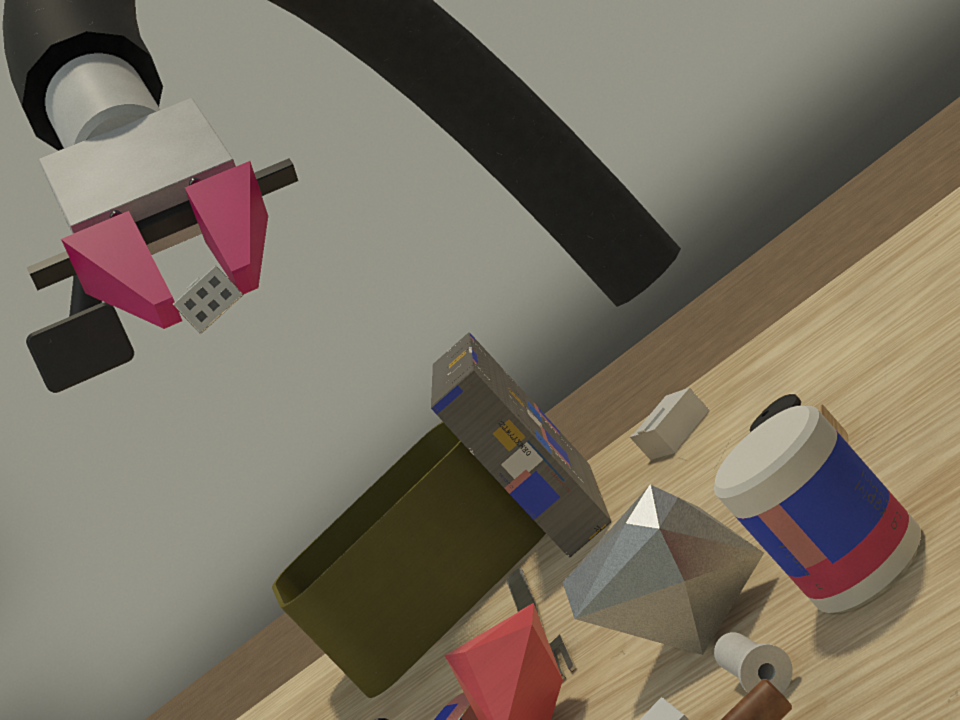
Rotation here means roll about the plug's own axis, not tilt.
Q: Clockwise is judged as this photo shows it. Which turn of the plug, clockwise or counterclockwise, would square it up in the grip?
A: clockwise
